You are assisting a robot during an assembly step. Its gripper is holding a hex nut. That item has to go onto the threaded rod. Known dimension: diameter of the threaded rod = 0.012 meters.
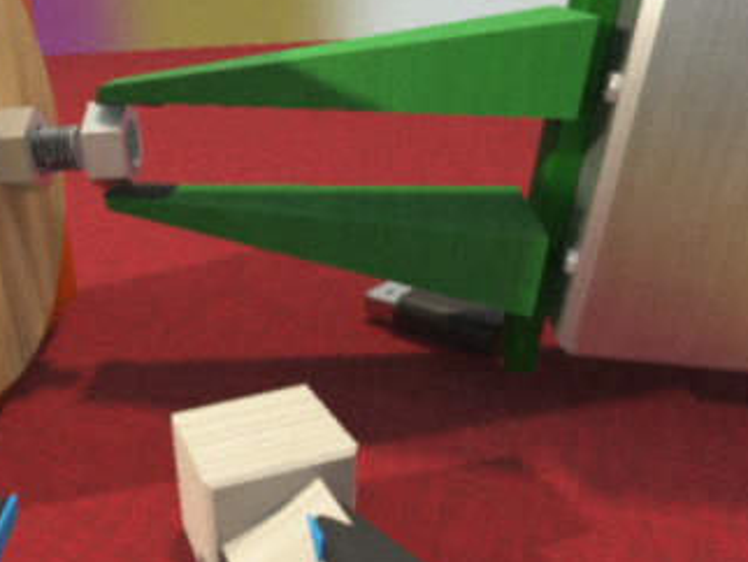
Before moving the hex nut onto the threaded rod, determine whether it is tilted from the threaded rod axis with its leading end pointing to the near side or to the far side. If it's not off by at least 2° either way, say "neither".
neither

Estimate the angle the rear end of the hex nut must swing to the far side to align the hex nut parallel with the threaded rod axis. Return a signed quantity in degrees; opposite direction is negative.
0
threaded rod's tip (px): x=80, y=148
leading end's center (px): x=94, y=147
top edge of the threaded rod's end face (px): x=78, y=124
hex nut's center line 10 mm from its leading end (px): x=131, y=145
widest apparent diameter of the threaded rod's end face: 46 px
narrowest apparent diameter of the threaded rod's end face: 15 px
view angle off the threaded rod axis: 71°

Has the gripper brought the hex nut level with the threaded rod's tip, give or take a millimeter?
no
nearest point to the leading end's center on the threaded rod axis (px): x=94, y=147
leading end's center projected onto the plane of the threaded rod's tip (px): x=79, y=148
